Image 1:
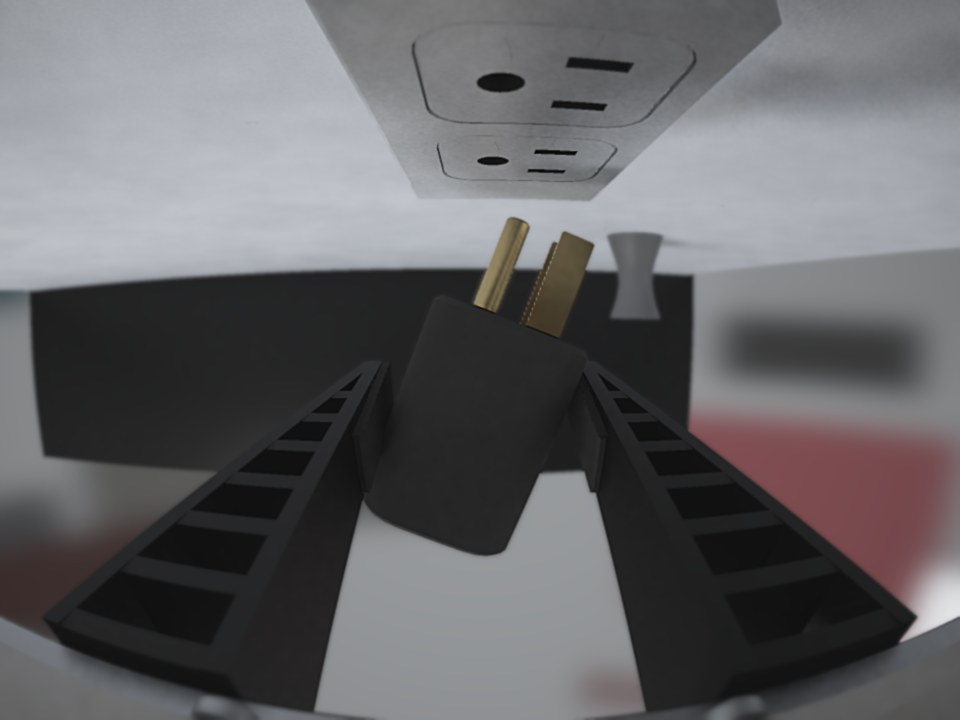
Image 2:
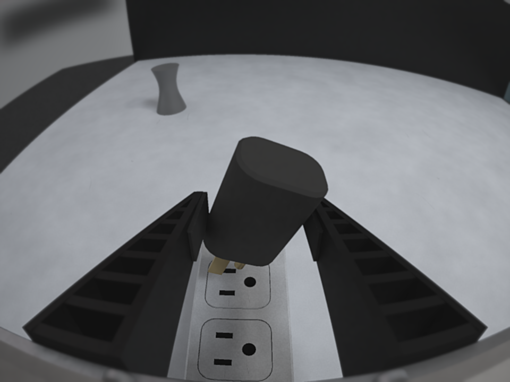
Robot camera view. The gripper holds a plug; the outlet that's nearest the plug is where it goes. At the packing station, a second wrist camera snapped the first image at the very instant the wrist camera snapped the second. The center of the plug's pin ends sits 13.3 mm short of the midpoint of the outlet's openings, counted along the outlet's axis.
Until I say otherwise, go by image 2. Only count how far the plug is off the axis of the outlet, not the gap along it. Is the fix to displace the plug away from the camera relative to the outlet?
No
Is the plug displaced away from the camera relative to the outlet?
Yes
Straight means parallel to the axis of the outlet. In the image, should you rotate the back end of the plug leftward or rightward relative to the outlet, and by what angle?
Leftward, 20.9°
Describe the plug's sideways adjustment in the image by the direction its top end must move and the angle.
Left, 20.9°
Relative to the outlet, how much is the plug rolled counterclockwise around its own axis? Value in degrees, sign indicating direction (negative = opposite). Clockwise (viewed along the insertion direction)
0.2
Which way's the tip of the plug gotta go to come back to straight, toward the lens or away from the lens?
Toward
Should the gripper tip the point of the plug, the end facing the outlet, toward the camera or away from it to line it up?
Toward the camera
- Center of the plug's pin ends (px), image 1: [547, 232]
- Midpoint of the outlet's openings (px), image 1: [523, 161]
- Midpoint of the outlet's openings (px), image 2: [238, 281]
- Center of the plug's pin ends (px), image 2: [226, 263]
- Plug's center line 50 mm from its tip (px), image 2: [270, 188]
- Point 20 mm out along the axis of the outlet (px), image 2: [235, 260]
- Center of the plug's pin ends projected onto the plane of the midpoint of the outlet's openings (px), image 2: [228, 277]
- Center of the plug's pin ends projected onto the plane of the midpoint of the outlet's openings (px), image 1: [546, 166]
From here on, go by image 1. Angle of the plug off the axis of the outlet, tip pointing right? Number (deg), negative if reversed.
21.1
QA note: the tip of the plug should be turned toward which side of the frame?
Left
